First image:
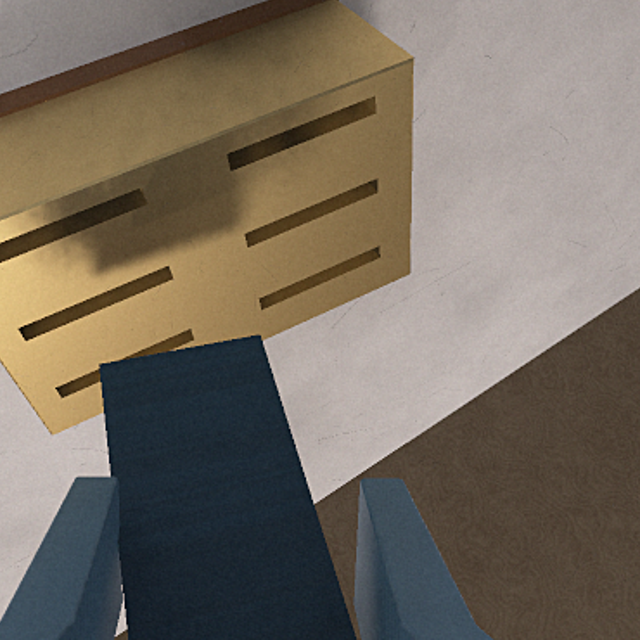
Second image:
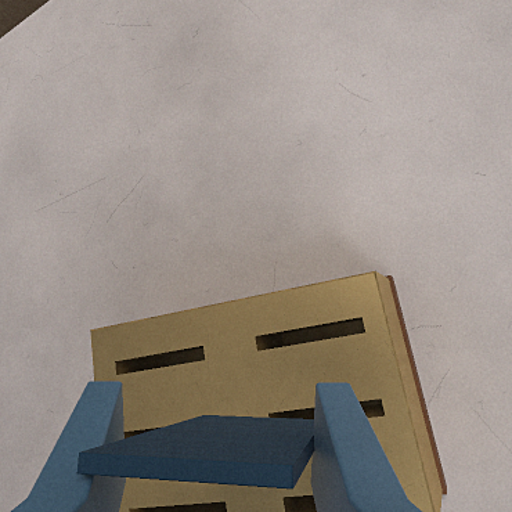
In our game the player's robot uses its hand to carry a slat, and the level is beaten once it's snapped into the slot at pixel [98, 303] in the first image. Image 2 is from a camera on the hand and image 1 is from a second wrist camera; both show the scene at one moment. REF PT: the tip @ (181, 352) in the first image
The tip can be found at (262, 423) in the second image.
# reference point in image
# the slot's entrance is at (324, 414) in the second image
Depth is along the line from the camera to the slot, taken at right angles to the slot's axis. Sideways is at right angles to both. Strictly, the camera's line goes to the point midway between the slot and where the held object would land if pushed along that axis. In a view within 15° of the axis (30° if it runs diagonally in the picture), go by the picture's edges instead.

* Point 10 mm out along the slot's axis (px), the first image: (110, 337)
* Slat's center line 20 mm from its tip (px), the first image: (201, 446)
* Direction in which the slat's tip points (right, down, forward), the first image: [-0.23, -0.68, 0.69]
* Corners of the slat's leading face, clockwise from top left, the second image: (204, 414), (324, 419), (324, 432), (204, 426)
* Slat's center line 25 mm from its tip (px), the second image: (243, 433)
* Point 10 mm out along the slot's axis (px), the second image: (316, 420)
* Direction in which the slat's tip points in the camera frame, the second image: [0.23, 0.32, 0.92]
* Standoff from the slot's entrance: 19 mm
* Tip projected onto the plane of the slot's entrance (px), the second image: (284, 412)
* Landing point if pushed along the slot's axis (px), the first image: (152, 287)
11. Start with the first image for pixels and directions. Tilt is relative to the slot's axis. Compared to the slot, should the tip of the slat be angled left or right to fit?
Left.
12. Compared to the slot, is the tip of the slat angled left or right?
Right.
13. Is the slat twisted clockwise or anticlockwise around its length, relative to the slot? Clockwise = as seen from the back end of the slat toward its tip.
Clockwise
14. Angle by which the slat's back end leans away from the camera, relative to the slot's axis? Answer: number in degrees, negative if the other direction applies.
+3
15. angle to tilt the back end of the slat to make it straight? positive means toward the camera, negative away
+3°
